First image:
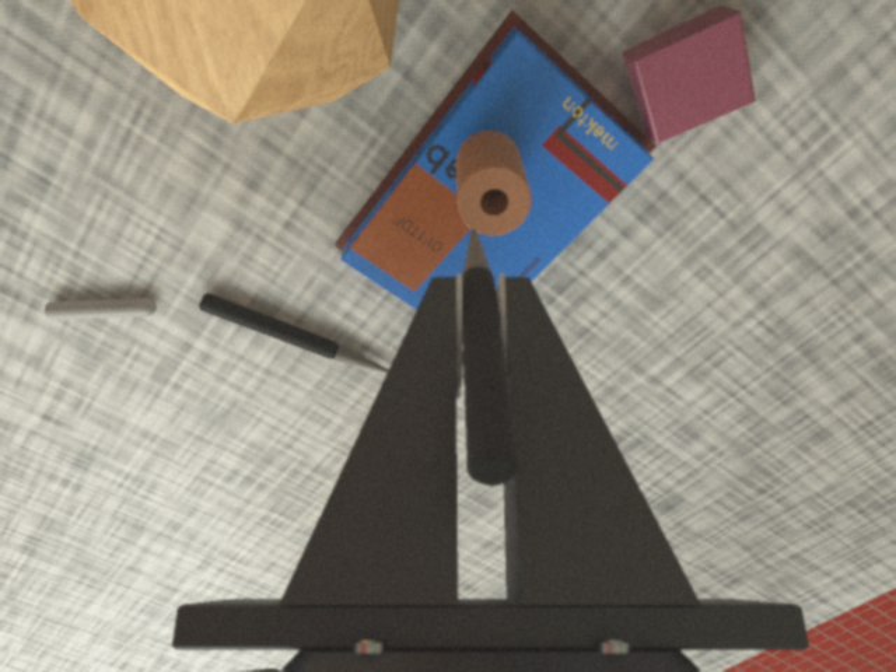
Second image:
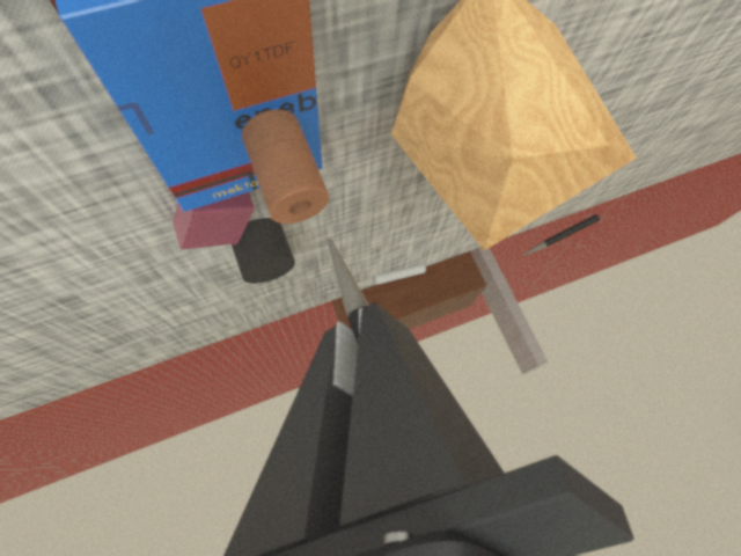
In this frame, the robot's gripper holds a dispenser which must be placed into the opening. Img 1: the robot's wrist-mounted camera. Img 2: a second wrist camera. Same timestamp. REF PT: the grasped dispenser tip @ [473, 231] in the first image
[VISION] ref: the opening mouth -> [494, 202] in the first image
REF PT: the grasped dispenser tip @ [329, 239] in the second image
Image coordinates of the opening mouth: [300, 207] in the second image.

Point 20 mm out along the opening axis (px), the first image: [500, 237]
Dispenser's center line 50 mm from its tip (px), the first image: [483, 361]
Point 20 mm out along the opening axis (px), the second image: [323, 264]
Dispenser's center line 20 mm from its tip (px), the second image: [354, 301]
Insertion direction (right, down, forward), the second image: [-0.37, -0.87, 0.31]
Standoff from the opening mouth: 15.0 mm
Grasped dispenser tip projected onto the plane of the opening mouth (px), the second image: [311, 196]
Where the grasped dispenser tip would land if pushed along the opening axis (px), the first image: [471, 206]

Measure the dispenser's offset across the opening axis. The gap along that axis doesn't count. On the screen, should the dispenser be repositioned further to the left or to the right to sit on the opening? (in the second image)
It should be repositioned further to the left.

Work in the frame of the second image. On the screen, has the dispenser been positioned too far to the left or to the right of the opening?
It has been positioned too far to the right.
